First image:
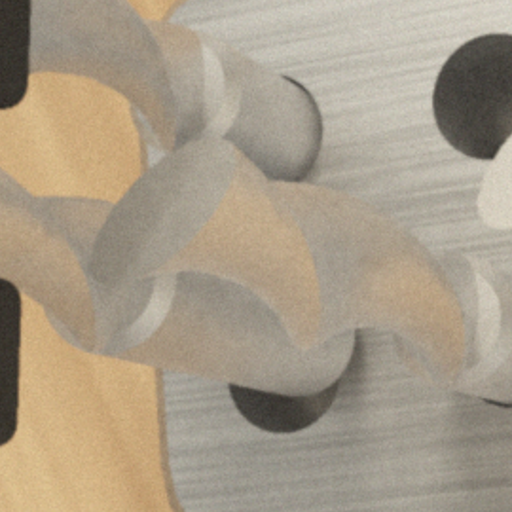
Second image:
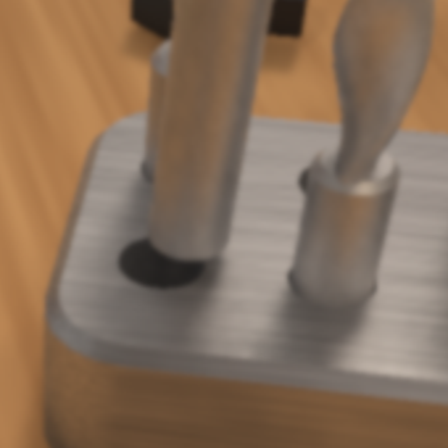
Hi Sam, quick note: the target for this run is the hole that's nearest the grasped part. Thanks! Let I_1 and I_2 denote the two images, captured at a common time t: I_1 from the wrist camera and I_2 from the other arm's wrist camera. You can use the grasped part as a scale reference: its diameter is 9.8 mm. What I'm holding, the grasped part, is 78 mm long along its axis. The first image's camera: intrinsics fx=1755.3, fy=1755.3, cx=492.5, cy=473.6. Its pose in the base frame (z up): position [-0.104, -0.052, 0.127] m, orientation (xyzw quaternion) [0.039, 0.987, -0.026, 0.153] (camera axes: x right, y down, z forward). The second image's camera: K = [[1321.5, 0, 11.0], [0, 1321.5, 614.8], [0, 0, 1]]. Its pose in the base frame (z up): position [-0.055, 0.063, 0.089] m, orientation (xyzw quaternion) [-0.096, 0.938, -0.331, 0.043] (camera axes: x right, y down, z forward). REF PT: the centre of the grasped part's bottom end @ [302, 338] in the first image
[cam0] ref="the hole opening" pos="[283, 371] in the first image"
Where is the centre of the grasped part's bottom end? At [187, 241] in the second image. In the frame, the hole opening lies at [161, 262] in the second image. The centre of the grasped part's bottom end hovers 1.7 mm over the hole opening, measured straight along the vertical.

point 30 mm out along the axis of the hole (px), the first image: [99, 330]
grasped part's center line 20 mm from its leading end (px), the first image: [200, 307]
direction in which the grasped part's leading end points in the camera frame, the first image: [0.26, 0.04, 0.96]
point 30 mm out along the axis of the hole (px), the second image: [182, 19]
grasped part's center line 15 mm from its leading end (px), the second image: [204, 128]
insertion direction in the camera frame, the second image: [0.02, 0.63, 0.78]
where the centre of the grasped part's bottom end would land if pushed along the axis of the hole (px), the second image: [186, 253]
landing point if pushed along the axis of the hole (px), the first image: [311, 341]
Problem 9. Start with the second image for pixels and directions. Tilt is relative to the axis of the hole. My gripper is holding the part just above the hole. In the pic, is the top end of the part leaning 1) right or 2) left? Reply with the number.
1
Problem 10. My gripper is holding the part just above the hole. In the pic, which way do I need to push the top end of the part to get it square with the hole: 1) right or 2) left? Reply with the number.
2
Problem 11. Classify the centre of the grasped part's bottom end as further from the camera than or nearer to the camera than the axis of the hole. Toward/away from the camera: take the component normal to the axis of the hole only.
further
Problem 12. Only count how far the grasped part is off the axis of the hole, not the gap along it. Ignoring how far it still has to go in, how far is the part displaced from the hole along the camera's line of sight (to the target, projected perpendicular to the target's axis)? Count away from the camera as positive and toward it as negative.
+2 mm
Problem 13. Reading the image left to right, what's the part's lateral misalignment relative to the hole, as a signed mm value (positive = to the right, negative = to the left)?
+3 mm
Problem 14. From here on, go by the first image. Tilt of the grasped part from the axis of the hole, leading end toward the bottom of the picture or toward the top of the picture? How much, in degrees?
0.6° down
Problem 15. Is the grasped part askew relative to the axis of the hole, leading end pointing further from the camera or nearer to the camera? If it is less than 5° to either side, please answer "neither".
neither
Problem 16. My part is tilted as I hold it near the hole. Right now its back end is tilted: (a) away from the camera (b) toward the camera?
b
